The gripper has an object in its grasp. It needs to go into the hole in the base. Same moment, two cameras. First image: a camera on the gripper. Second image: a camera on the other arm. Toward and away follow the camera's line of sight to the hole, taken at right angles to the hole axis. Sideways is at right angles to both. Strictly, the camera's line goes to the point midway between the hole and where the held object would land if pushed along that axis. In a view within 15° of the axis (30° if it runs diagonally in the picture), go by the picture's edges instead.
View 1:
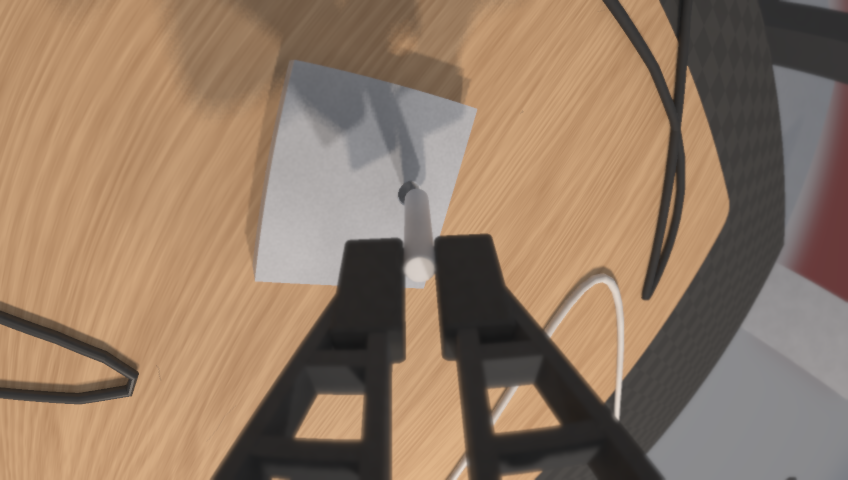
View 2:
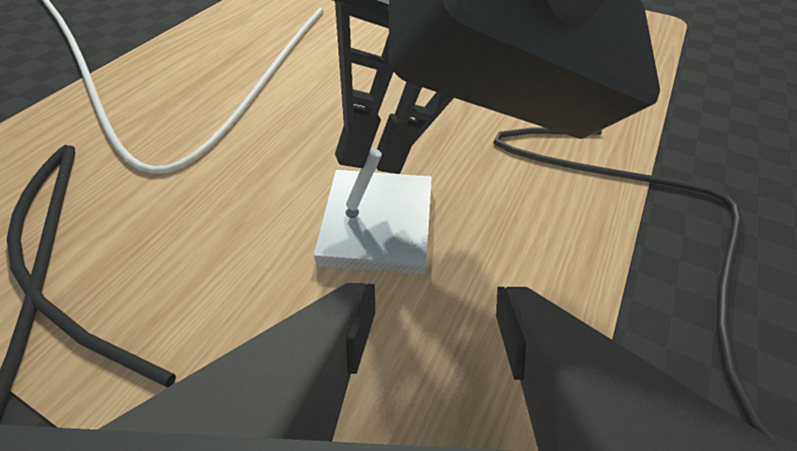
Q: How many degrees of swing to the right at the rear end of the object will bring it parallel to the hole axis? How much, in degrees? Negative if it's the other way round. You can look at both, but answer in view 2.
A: -23.4
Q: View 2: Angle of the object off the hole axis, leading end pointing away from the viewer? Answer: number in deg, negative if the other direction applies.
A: -5.7
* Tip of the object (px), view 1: [416, 199]
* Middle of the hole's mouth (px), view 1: [409, 193]
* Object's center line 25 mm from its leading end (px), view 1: [419, 254]
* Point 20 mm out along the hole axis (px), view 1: [448, 222]
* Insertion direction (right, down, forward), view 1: [-0.43, -0.39, 0.81]
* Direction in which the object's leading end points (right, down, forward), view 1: [-0.03, -0.50, 0.87]
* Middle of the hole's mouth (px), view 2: [352, 212]
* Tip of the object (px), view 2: [351, 205]
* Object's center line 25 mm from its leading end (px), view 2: [371, 161]
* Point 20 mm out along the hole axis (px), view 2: [348, 180]
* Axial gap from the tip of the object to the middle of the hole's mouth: 4.2 mm
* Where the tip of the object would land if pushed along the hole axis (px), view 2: [352, 212]
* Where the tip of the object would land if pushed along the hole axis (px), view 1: [409, 193]
